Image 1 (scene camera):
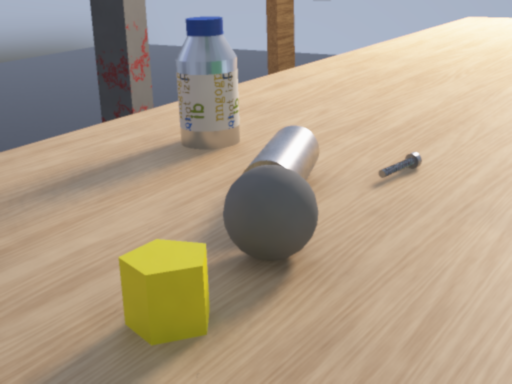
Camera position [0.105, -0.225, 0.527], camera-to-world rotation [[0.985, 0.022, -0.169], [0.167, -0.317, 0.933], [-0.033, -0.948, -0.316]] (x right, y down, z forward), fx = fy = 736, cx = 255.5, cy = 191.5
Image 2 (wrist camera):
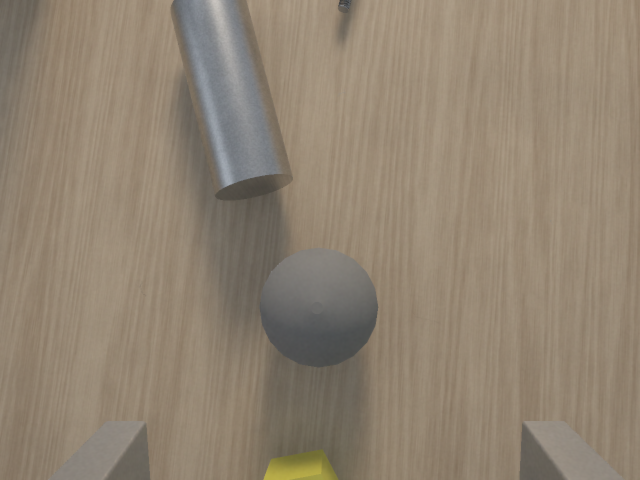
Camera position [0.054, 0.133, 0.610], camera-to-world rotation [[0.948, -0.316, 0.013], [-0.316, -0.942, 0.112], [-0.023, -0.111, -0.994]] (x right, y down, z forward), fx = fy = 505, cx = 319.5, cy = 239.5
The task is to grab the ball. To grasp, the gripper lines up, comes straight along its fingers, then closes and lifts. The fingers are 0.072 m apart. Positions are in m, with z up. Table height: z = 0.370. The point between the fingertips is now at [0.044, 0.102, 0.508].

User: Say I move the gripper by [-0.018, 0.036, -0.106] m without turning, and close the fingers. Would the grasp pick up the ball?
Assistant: No.

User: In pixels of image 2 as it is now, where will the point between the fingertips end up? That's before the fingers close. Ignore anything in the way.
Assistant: [263, 308]
